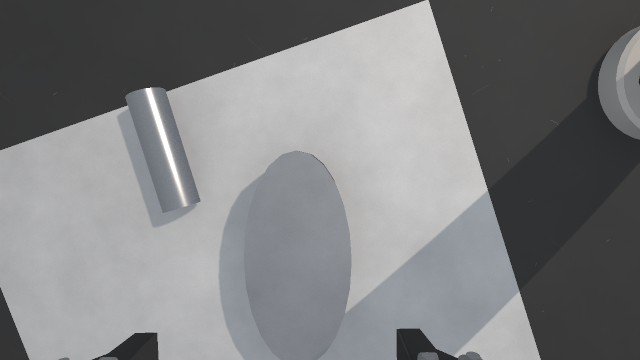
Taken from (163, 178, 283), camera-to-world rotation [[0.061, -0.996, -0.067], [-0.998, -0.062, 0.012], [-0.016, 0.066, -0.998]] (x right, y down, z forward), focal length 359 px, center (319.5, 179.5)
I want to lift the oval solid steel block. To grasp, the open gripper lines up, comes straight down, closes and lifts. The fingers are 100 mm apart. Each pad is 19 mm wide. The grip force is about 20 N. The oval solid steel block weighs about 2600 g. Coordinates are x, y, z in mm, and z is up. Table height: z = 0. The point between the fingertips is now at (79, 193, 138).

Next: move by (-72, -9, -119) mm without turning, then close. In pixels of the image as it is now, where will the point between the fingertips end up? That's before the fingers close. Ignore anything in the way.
(304, 359)

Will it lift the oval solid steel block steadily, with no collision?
No.

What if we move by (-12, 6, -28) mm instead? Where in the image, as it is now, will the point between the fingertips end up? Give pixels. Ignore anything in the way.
(270, 344)
